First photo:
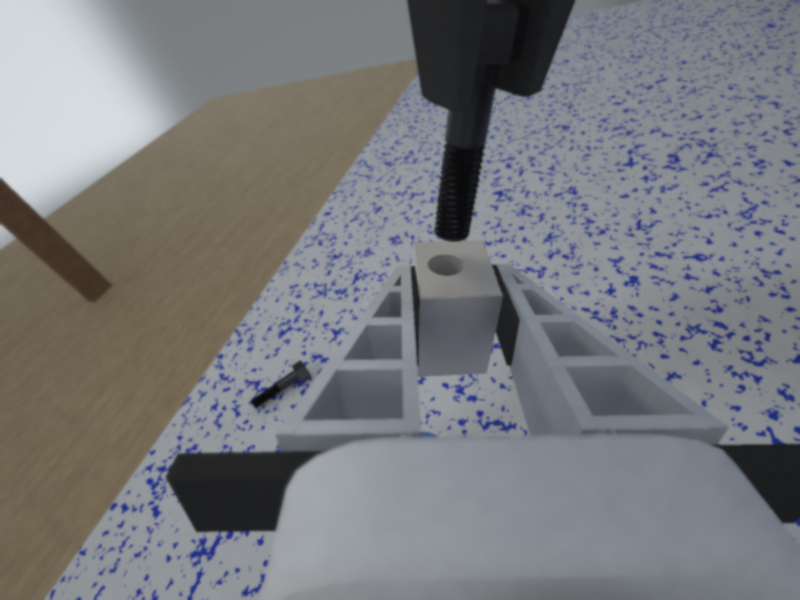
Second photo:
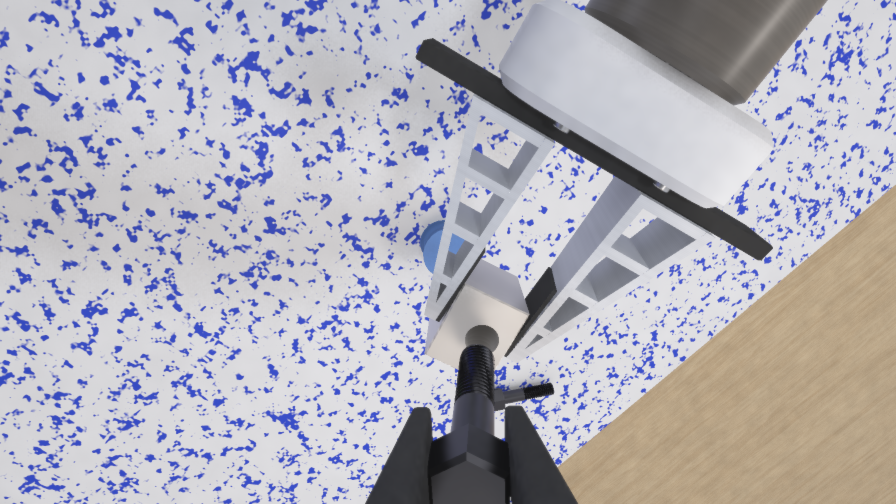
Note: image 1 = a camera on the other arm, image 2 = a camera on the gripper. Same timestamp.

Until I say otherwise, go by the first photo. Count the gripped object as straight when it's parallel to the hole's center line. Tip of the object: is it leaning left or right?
Left.
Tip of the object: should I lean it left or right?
Right.
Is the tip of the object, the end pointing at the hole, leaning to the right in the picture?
No
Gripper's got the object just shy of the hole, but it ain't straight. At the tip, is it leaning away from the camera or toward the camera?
Toward
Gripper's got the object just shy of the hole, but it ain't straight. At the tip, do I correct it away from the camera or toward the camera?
Away
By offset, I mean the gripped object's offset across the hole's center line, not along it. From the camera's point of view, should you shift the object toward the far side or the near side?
The near side
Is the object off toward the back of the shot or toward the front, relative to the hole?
Toward the back
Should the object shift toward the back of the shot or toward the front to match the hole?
Toward the front
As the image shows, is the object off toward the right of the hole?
Yes
